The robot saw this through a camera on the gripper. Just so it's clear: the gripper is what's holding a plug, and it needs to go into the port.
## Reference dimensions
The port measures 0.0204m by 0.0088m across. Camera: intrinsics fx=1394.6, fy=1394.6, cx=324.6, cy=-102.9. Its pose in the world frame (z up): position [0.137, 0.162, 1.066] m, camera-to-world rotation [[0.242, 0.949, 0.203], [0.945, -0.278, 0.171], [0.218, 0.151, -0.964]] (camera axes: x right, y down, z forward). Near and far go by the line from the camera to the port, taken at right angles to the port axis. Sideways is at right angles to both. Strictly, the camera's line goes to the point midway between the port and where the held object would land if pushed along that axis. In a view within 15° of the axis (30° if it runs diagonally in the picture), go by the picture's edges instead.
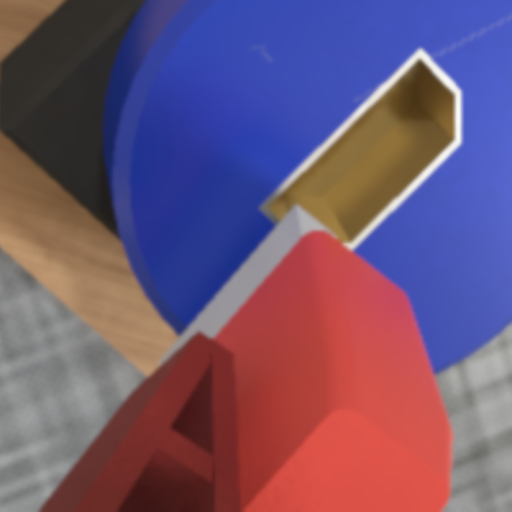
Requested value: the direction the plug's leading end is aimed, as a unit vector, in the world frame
[0.04, 0.13, -0.99]

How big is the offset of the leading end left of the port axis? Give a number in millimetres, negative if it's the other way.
16.0

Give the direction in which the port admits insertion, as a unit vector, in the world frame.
[0.00, 0.00, -1.00]

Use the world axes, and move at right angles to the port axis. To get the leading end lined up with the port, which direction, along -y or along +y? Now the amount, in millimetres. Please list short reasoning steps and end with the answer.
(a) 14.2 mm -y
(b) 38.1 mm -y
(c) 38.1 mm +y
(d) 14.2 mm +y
Move right ≈ 16.0 mm, along [-0.22, 0.97, 0.00]
Move farther from the camera ≈ -5.9 mm, along [0.97, 0.22, 0.00]
y: 16.0 × 0.97 + -5.9 × 0.22 = 14.2 mm
Answer: d

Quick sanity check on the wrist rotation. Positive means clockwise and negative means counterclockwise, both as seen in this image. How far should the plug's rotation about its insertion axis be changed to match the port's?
7°

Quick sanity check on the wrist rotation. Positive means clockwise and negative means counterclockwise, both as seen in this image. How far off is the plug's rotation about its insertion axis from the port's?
-7°

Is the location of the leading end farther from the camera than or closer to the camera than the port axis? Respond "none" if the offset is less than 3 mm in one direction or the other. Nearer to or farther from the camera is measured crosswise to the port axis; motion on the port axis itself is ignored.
farther

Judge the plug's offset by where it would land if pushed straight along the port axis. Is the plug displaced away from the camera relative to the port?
Yes

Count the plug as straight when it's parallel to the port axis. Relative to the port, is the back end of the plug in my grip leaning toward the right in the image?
No

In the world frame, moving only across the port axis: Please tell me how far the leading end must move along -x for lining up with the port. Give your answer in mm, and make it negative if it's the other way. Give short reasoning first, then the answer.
Move right ≈ 16.0 mm, along [-0.22, 0.97, 0.00]
Move farther from the camera ≈ -5.9 mm, along [0.97, 0.22, 0.00]
x: 16.0 × -0.22 + -5.9 × 0.97 = -9.2 mm
Answer: 9.2

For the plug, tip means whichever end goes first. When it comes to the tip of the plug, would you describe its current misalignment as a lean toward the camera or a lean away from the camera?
Away

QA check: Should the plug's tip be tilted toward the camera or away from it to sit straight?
The tip should be tilted 4° toward the camera.
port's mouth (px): [373, 161]
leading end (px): [260, 307]
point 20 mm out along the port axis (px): [434, 243]
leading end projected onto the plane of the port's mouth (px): [256, 296]
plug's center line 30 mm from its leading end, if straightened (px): [331, 484]
